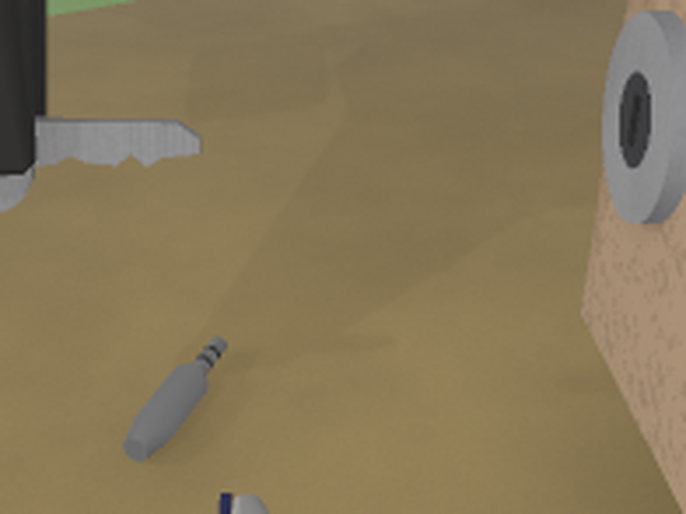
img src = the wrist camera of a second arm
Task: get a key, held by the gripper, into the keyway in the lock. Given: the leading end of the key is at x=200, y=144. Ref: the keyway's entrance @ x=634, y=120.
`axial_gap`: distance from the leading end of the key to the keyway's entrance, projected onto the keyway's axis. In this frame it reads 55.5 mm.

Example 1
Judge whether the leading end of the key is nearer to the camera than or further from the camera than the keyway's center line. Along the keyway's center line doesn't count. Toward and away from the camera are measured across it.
Further

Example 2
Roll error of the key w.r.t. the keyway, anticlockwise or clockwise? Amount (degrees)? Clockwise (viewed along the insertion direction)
Unclear from this view: somewhere between 22° clockwise and 13° anticlockwise. I'd look again from closer, or from another side.

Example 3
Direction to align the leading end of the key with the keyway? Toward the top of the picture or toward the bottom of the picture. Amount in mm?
Up, 0.2 mm

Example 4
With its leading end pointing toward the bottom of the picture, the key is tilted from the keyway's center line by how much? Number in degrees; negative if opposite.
3

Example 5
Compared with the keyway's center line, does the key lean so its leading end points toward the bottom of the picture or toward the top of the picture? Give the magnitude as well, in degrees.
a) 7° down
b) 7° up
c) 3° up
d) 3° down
d

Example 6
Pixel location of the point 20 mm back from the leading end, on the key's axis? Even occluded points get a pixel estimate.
x=47, y=142

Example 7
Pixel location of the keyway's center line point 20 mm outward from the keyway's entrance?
x=476, y=128

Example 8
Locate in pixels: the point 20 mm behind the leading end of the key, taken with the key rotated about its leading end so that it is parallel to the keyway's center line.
x=48, y=152

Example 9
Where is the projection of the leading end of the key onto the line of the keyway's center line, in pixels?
x=199, y=142

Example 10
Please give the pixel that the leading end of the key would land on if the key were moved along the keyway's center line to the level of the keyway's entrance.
x=628, y=122

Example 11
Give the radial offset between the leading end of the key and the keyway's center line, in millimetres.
2.4 mm
